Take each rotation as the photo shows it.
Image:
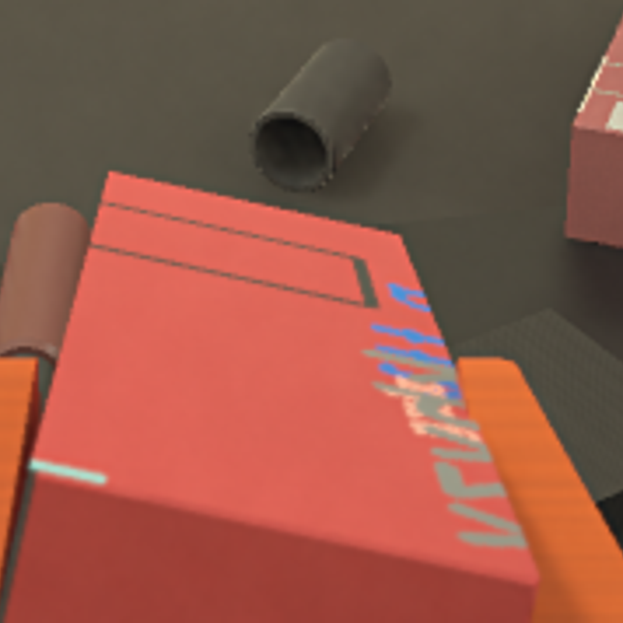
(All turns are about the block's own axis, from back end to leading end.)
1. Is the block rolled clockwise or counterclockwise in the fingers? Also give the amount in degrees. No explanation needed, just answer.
clockwise, 13°
